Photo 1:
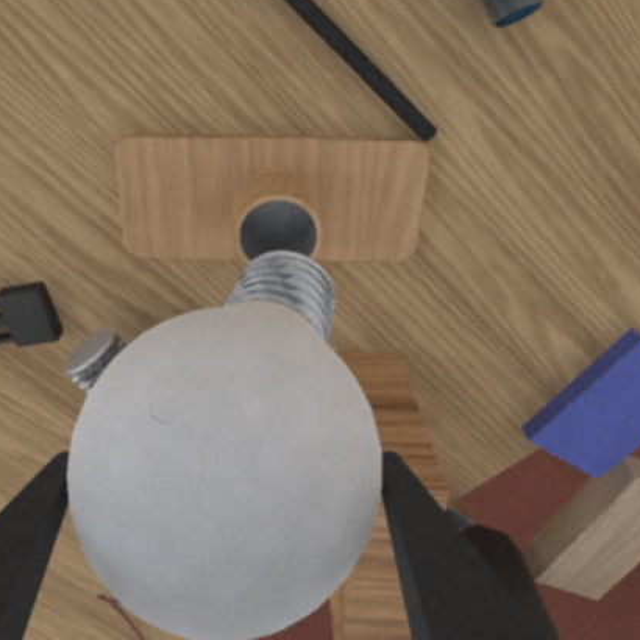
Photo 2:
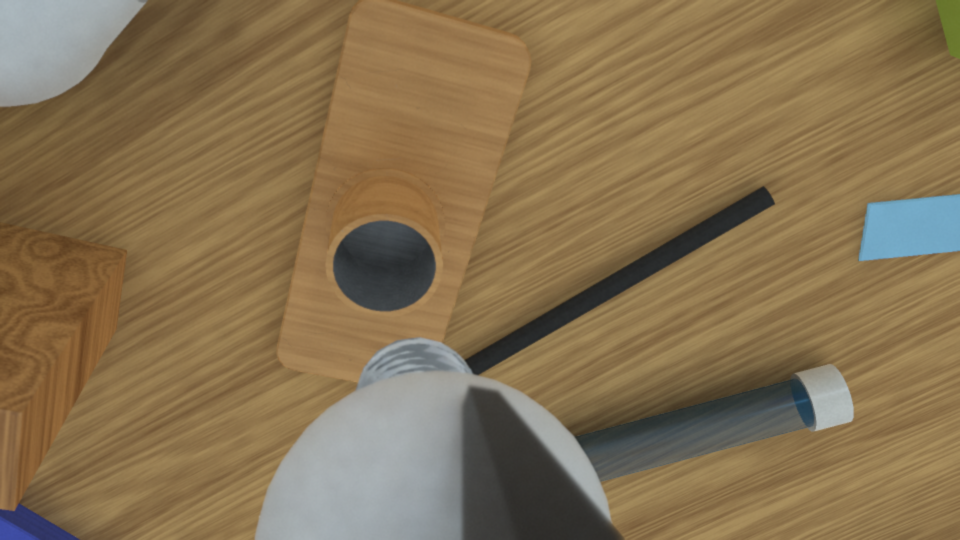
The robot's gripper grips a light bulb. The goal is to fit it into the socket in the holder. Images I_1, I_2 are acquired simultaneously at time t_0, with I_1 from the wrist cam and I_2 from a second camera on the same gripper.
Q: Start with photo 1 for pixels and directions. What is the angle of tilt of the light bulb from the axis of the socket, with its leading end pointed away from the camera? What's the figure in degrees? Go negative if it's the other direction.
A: 0
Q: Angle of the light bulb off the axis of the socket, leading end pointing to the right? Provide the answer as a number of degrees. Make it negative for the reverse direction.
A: 13
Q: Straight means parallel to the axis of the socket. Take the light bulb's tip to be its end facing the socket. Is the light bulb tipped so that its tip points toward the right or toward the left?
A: Its tip points toward the right.
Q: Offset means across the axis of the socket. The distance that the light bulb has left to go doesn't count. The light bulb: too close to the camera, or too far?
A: Too close
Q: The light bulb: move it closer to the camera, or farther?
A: Farther
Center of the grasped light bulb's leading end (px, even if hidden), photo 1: x=287, y=292
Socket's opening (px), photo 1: x=278, y=236
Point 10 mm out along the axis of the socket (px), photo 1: x=278, y=248
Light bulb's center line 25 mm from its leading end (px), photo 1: x=266, y=348
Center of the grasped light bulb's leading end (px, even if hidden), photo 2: x=416, y=392
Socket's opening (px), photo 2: x=384, y=267
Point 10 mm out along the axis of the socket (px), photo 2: x=384, y=285
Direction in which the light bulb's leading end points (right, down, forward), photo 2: [-0.13, -0.26, 0.96]
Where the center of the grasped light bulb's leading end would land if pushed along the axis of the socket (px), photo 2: x=411, y=275
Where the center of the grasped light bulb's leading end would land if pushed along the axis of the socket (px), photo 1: x=280, y=216
